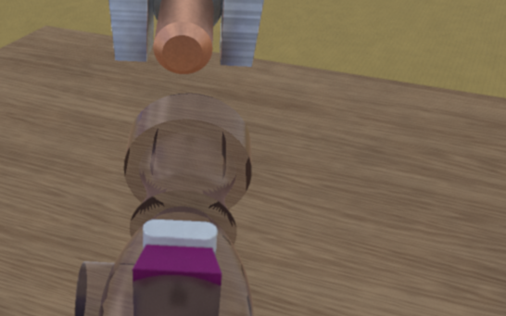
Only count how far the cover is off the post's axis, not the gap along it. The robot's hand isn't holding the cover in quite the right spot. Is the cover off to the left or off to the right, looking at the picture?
It's off to the right.
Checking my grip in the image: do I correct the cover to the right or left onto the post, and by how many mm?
Left, 2.9 mm
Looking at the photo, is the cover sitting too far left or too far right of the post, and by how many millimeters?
Too far right, 2.9 mm
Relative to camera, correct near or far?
Near
